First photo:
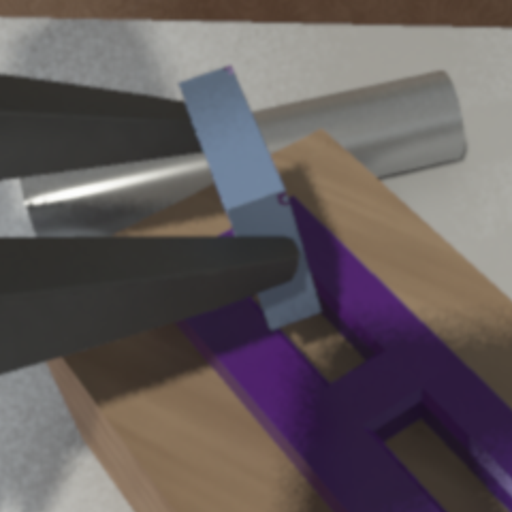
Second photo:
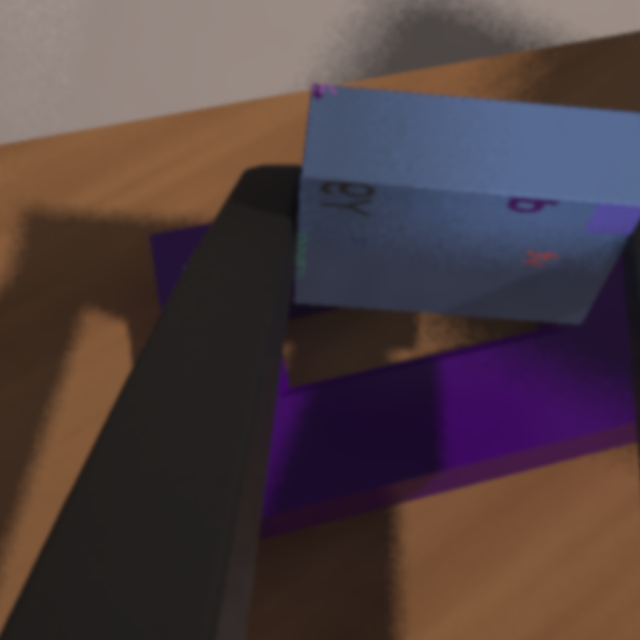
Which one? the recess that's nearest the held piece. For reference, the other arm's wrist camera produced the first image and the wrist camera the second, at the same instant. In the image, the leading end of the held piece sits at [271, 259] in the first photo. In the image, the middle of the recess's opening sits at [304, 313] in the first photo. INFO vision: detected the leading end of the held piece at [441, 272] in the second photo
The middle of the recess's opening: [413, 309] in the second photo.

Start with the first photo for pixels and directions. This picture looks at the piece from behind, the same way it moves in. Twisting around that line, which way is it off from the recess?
Clockwise.
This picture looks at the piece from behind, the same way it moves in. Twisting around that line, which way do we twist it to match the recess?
Counterclockwise.
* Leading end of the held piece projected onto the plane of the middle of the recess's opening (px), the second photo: [428, 350]
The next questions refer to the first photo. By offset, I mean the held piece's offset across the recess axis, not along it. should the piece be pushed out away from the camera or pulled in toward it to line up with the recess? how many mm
pushed out away from the camera, 2.7 mm
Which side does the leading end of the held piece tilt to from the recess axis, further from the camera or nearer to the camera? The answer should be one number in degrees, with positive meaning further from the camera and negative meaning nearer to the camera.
3
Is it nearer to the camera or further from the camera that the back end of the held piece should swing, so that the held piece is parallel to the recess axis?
Further
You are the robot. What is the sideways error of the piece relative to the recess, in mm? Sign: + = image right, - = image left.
-4.2 mm
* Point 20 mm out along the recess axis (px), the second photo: [425, 217]
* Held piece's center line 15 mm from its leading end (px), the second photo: [458, 210]
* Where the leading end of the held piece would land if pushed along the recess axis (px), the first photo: [283, 328]
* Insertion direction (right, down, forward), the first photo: [0.02, 0.59, 0.81]
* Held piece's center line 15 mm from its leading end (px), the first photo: [250, 197]
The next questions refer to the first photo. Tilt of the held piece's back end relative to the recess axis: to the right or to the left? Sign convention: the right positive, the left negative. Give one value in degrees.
-6
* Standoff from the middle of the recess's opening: 17.8 mm
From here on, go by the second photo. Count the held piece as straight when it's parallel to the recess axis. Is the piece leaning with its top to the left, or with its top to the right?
Top to the right
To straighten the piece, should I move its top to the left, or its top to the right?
Top to the left
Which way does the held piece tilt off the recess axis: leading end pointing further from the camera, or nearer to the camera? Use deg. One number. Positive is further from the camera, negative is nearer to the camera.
6
